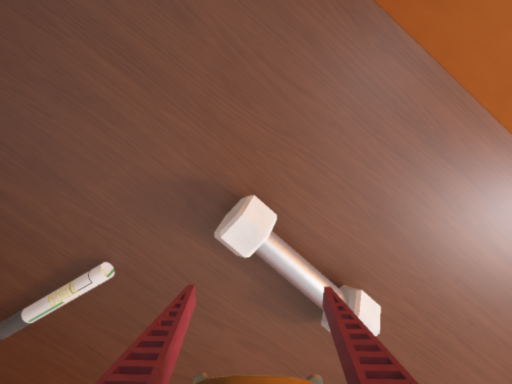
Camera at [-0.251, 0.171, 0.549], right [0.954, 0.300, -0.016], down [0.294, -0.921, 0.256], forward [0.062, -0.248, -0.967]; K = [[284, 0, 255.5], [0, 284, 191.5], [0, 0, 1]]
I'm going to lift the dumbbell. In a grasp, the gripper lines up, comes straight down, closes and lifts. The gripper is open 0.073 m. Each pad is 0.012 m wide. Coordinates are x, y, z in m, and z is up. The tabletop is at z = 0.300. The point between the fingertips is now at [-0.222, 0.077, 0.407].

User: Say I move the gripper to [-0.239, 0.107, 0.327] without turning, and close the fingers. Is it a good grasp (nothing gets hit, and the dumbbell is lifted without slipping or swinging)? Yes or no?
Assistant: No

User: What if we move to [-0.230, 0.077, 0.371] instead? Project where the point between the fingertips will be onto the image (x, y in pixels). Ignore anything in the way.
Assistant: [249, 260]

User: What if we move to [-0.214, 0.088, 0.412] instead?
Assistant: [279, 287]

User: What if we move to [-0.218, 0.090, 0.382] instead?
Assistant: [270, 256]
